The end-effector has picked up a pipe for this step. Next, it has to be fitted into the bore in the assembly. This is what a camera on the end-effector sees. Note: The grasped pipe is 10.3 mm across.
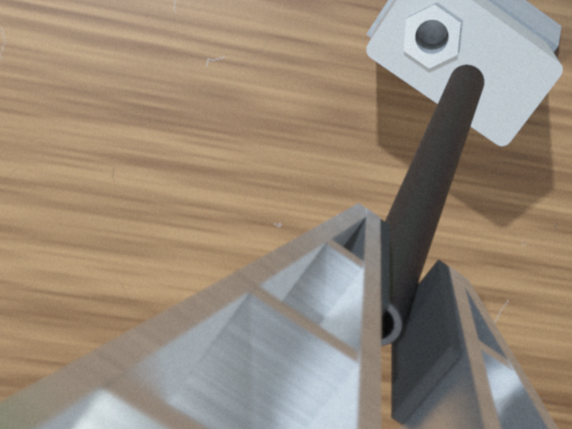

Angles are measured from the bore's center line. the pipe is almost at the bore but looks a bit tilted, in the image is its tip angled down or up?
its tip is angled up.
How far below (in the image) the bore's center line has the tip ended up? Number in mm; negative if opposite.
+4.8
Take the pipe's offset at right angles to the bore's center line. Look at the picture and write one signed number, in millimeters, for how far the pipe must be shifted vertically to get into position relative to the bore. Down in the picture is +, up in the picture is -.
-4.8 mm
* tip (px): (466, 81)
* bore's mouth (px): (431, 36)
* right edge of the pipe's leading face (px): (484, 82)
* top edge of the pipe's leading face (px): (467, 64)
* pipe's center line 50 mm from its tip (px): (441, 146)
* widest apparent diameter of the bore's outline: 35 px
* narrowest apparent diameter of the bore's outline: 34 px
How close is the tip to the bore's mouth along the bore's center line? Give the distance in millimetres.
Hard to tell from nearly end-on: roughly 29 to 61 mm. A look from the side would settle it.
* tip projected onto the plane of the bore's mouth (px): (463, 51)
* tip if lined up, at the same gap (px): (429, 64)
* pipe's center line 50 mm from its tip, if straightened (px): (472, 125)
